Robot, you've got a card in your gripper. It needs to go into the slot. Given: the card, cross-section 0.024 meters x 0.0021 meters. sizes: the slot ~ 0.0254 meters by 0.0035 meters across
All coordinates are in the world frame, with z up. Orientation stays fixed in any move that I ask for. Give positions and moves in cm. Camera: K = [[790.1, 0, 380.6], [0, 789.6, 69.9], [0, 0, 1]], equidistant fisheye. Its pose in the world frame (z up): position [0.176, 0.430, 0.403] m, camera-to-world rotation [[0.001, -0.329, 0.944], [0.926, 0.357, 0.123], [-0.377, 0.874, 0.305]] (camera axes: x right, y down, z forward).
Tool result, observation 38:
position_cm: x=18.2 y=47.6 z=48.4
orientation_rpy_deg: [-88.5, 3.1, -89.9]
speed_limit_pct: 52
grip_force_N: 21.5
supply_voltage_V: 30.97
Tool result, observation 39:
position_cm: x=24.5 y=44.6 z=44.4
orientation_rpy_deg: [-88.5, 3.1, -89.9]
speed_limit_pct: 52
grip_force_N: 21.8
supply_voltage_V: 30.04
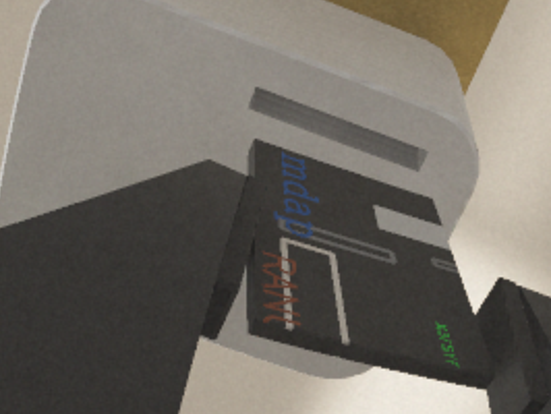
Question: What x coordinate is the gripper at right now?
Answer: 24.5
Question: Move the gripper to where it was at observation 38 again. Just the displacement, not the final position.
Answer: x=-6.3 y=3.0 z=4.0
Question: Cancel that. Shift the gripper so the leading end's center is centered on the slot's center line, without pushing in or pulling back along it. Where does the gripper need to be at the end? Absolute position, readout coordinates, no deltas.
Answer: x=24.5 y=44.5 z=44.4
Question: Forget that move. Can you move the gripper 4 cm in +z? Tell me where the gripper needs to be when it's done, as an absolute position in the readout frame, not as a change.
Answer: x=24.5 y=44.6 z=48.4
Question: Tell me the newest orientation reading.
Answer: [-88.5, 3.1, -89.9]
